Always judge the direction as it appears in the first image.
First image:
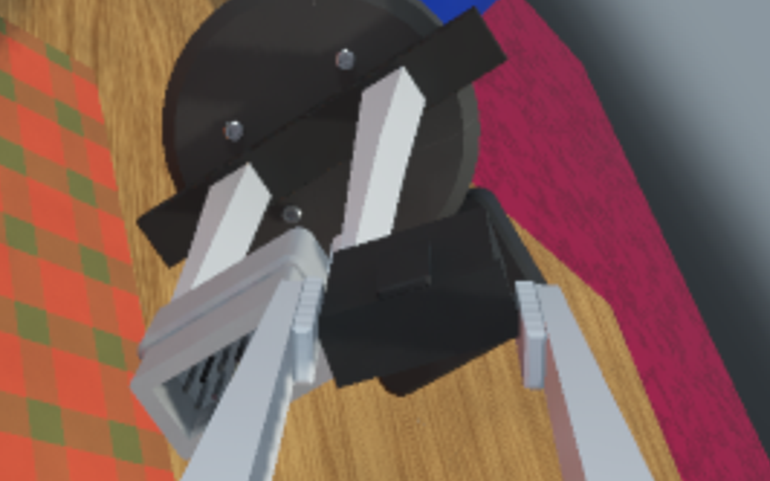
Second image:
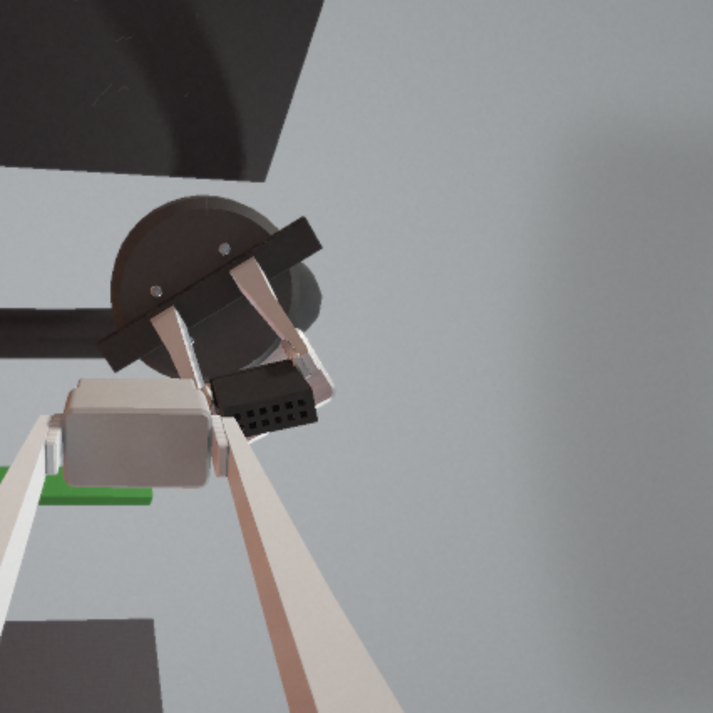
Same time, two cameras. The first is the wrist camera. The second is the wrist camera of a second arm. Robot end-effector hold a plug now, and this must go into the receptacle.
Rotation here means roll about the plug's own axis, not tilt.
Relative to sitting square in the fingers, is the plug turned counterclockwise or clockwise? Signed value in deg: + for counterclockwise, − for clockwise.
19
